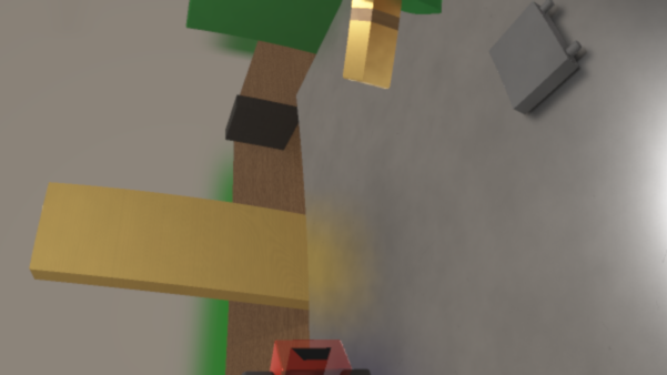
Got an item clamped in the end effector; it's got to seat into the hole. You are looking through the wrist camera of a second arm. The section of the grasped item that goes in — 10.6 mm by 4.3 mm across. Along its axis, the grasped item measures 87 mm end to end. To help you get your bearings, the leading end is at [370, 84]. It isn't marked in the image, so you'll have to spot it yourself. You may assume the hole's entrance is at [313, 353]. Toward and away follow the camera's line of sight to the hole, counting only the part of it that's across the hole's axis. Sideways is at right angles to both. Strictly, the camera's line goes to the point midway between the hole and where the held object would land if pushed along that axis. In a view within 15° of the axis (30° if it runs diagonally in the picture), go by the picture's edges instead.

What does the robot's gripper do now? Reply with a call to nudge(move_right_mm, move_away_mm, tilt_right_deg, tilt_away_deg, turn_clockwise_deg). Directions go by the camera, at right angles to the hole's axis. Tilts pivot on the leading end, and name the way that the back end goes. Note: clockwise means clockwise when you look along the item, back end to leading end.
nudge(-1.8, -0.7, -2, -8, 8)
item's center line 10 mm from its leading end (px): [377, 36]
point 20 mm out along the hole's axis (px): [327, 290]
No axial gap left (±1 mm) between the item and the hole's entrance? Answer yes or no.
no
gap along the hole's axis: 68.8 mm
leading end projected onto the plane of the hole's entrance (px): [320, 353]
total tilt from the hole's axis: 8°
